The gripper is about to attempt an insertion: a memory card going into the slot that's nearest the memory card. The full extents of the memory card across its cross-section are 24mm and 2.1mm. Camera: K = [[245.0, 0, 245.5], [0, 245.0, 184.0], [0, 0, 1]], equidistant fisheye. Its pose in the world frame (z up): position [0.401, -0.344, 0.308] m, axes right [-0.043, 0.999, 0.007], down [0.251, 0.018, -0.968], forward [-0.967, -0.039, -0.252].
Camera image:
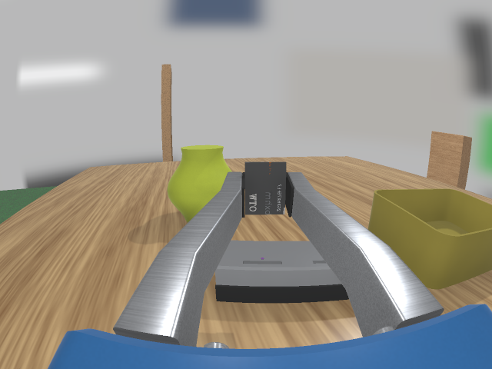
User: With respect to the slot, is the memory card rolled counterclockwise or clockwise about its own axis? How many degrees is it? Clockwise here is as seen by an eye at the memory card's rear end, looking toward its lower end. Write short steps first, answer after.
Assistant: Across its lower end, its midline runs from (245, 214) to (284, 213)
Matched to the slot, that would run from (245, 214) to (284, 214)
So it's rolled about 2° counterclockwise
So: counterclockwise, 2°

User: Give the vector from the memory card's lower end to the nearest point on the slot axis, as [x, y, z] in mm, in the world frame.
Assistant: [2.8, -0.5, 0.0]

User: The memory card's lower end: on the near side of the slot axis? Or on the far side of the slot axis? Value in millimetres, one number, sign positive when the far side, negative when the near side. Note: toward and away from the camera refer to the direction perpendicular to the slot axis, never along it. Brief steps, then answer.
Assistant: Lower end at (265, 214), slot at (262, 262)
Gap along the axis ≈ 33.0 mm
Pushed straight in, it lands at (263, 260)
Its miss has a component of 2.2 px to the far side
Scale that way ≈ 0.81 px/mm
Offset = 2.2 / 0.81 = 2.7 mm
So: 2.7

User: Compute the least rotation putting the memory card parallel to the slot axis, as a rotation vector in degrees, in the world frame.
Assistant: [-1, 0, 0]

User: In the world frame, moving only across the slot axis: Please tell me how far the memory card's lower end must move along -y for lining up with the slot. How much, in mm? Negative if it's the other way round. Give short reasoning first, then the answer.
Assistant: Move right ≈ -0.4 mm, along [0.04, 1.00, 0.00]
Move to the far side ≈ -2.8 mm, along [-1.00, 0.04, 0.00]
y: -0.4 × 1.0 + -2.8 × 0.04 = -0.5 mm
So: 0.5

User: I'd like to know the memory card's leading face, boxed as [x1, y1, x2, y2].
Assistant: [245, 213, 284, 215]

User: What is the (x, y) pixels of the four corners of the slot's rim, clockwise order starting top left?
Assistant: (243, 260), (281, 261), (282, 264), (242, 263)

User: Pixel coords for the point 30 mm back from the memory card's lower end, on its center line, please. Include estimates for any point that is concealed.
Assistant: (265, 165)

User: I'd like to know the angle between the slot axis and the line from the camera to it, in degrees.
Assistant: 57°

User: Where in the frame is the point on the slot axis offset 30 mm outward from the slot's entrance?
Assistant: (264, 220)

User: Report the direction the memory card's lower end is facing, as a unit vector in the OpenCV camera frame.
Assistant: [0.01, 0.97, 0.25]

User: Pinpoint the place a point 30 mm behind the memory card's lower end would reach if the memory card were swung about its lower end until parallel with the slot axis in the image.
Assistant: (266, 165)
